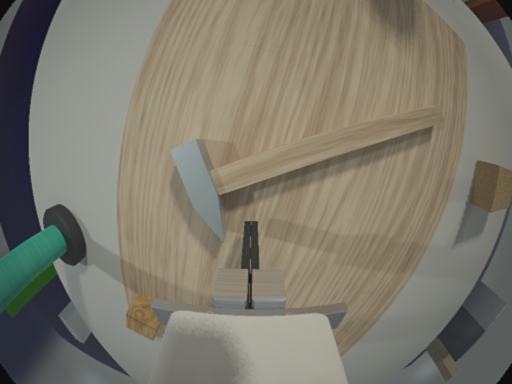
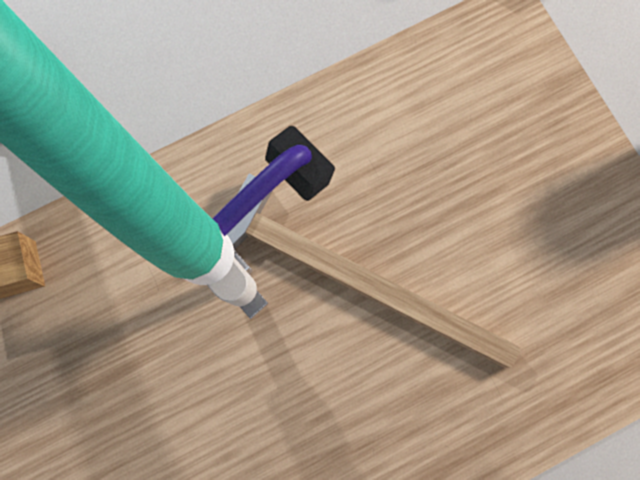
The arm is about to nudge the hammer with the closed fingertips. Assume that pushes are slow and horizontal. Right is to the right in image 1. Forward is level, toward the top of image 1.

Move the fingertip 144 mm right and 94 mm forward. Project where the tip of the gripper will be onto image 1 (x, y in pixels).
[405, 129]

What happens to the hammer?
It slides along with almost no turn.

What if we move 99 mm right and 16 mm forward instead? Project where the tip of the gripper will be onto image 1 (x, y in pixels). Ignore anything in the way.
[361, 209]
